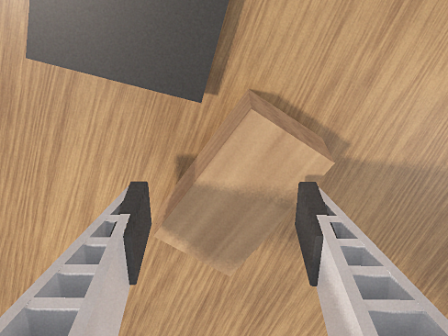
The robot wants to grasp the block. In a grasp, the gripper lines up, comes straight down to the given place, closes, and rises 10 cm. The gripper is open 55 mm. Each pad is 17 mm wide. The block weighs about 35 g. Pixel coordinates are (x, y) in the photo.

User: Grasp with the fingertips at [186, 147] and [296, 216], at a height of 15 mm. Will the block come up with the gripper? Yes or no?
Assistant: Yes
